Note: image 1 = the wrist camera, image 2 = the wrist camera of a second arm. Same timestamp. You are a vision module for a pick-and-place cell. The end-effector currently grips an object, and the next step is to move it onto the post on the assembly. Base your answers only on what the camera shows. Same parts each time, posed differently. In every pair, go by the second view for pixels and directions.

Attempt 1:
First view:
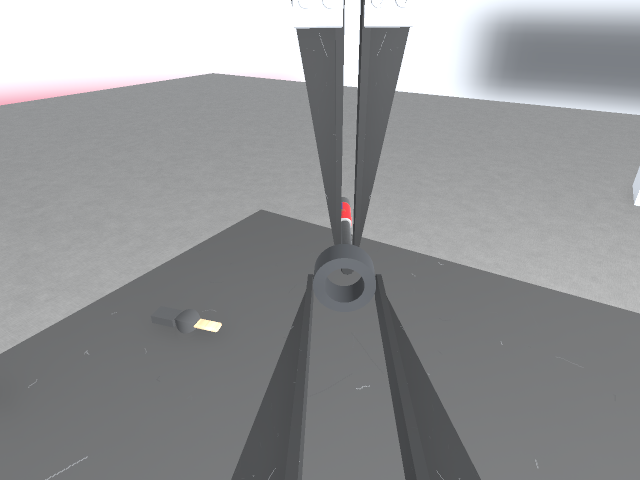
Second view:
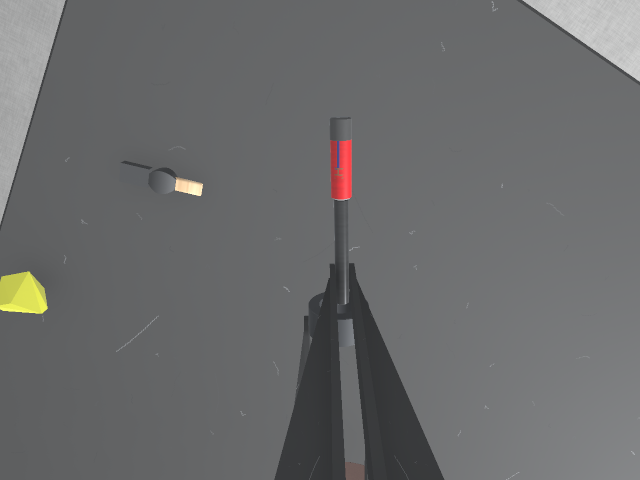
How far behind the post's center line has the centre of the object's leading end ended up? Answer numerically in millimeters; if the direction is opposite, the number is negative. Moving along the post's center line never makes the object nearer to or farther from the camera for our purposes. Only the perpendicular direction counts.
-0.2
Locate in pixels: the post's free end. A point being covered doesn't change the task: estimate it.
(342, 302)
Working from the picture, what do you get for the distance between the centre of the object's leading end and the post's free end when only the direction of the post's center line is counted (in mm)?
0.8 mm

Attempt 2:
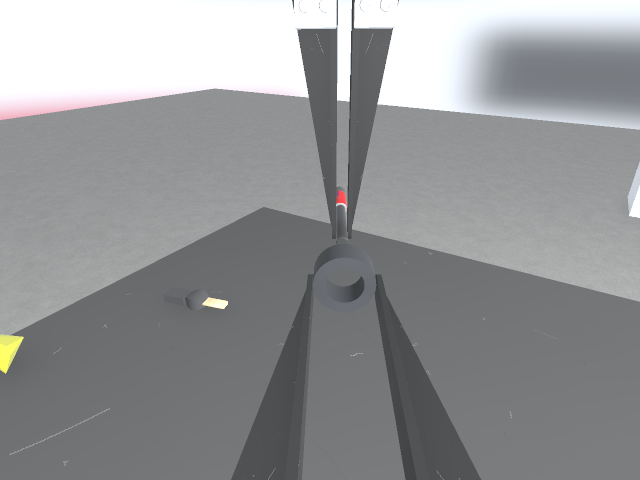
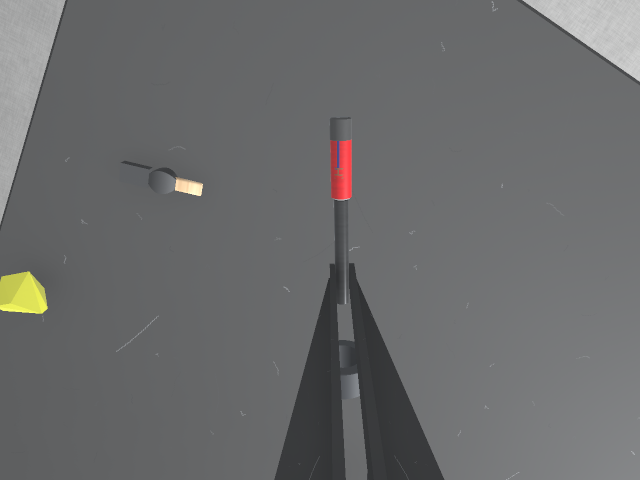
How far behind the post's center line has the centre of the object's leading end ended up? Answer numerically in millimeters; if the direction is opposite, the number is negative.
0.0
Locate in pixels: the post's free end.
(342, 302)
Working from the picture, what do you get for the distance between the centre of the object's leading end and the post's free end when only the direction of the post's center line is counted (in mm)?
28.7 mm

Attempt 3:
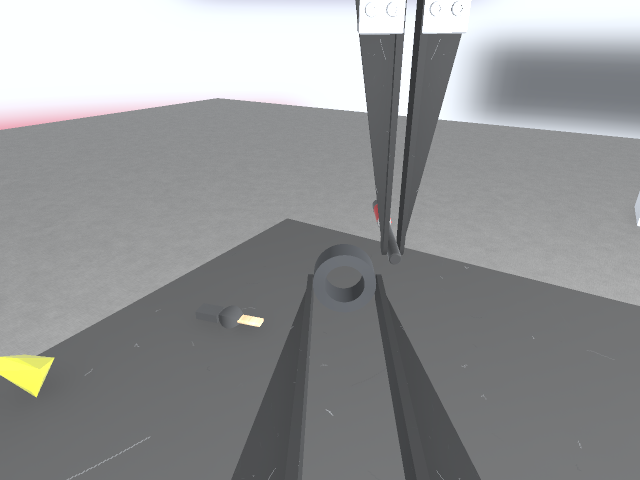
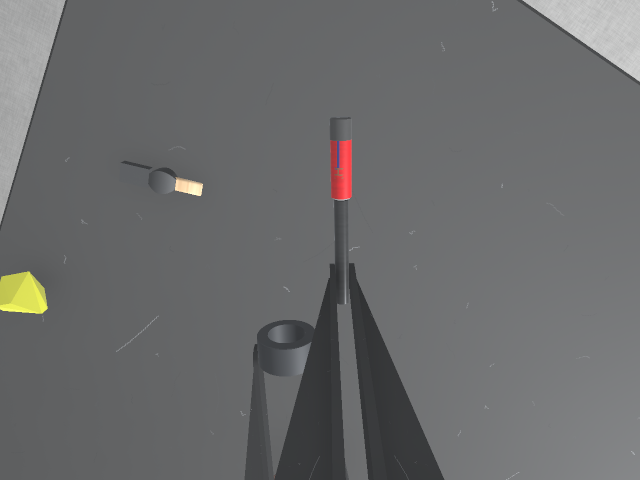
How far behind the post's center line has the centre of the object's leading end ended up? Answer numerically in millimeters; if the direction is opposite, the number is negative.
-0.3
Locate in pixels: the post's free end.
(342, 302)
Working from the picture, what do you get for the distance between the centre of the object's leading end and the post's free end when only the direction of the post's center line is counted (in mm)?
14.8 mm

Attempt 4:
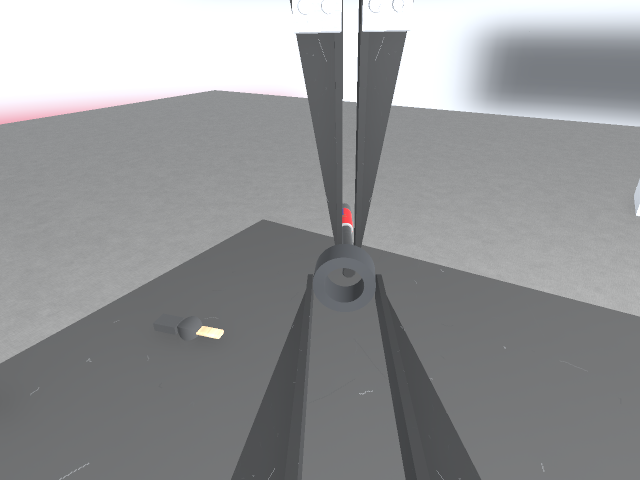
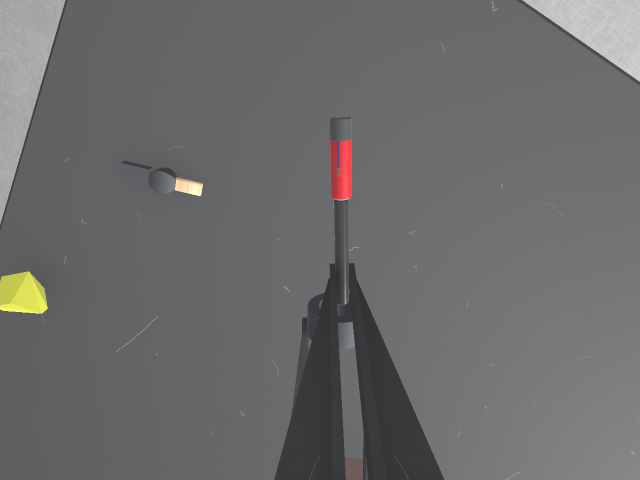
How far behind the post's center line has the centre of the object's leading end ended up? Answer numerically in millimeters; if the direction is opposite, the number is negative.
-1.7
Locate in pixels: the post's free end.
(342, 302)
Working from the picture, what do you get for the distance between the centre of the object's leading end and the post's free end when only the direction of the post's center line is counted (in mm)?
1.0 mm

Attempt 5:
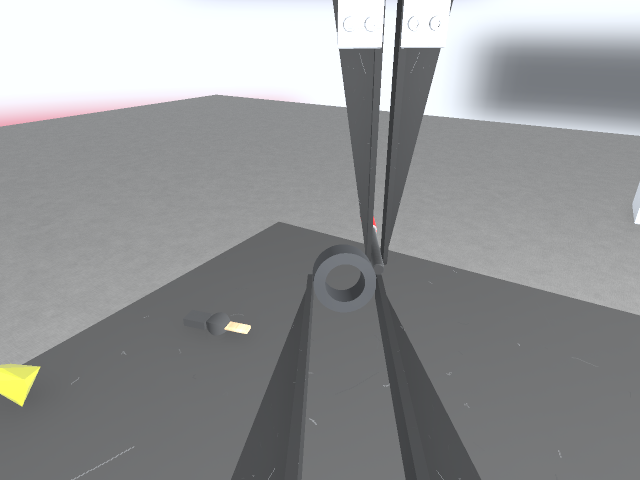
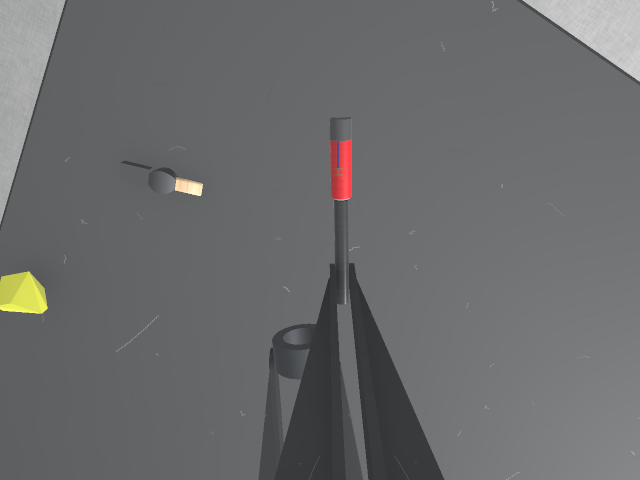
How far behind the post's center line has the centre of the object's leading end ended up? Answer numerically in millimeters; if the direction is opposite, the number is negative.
-5.5
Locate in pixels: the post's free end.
(342, 302)
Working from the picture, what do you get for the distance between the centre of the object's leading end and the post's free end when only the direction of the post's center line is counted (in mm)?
13.3 mm
